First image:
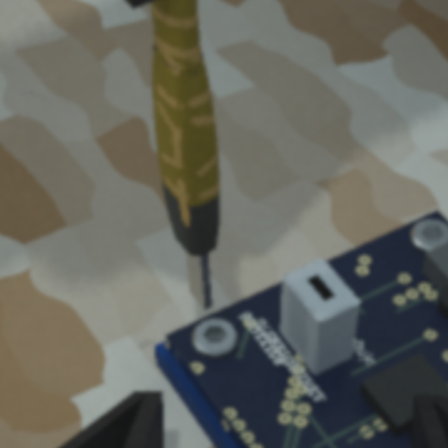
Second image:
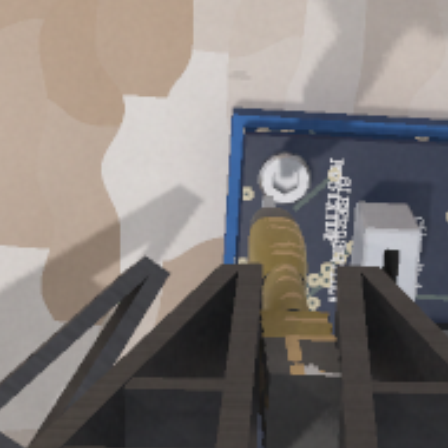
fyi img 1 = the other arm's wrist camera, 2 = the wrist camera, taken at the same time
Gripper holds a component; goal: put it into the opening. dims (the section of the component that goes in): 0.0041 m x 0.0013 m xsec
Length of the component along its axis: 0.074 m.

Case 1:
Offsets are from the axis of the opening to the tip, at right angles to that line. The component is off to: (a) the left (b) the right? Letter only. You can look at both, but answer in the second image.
a

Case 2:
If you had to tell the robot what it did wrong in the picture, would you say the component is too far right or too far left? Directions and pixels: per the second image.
I'd say it's too far left.

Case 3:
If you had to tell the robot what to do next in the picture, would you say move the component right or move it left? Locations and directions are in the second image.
I'd say move it right.

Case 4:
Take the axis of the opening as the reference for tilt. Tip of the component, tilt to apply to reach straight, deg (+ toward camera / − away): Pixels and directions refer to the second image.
3°

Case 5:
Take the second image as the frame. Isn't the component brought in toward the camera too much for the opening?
Yes
